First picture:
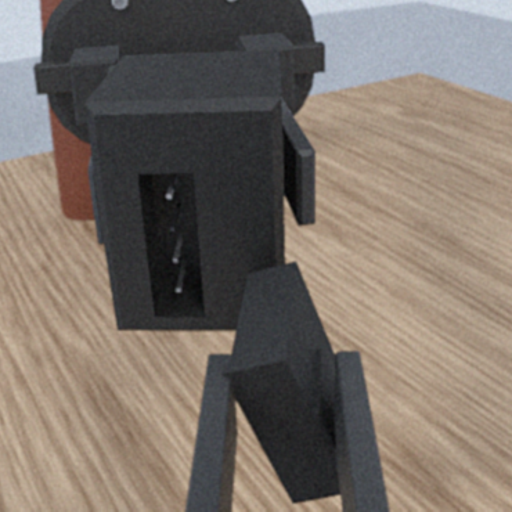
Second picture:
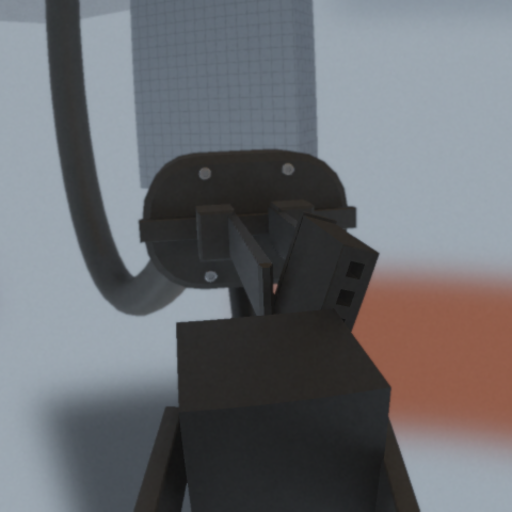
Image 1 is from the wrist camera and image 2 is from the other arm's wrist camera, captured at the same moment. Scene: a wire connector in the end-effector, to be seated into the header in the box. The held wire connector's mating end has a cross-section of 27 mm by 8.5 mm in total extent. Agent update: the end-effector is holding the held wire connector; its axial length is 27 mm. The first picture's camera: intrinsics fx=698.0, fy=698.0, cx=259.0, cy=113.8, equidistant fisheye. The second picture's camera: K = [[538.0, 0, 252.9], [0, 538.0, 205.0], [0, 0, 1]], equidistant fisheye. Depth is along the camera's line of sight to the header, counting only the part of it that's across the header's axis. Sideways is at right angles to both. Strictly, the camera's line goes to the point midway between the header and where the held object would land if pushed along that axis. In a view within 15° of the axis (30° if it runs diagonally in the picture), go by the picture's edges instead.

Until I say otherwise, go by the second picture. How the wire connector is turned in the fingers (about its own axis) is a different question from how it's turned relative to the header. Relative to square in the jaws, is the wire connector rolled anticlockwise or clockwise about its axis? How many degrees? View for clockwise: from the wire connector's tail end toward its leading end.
anticlockwise, 19°

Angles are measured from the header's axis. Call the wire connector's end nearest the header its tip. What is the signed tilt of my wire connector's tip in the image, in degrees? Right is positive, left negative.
4°

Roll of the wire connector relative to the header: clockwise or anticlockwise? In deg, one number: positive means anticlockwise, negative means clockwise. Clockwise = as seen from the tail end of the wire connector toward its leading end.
19

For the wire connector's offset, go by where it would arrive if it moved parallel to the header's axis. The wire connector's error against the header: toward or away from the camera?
Toward

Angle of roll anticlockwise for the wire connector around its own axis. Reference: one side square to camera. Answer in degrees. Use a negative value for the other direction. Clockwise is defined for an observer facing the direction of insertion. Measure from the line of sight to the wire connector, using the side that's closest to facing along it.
-31
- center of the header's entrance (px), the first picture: [172, 249]
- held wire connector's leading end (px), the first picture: [299, 329]
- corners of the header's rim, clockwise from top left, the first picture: [137, 173], [193, 172], [205, 317], [154, 317]
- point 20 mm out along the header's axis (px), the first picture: [154, 319]
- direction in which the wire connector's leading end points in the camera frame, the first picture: [0.10, -0.32, 0.94]
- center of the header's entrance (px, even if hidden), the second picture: [242, 392]
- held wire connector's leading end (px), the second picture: [340, 311]
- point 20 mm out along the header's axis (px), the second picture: [231, 349]
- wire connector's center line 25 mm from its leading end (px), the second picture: [302, 272]
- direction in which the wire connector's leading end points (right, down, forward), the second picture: [0.22, 0.20, -0.95]
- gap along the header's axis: 0.8 mm
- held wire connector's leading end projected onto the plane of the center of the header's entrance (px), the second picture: [341, 313]
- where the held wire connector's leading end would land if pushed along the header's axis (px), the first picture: [299, 326]

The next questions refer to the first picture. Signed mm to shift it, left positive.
22.4 mm

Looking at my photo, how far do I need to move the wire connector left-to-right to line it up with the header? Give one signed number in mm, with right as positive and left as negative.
-22.4 mm
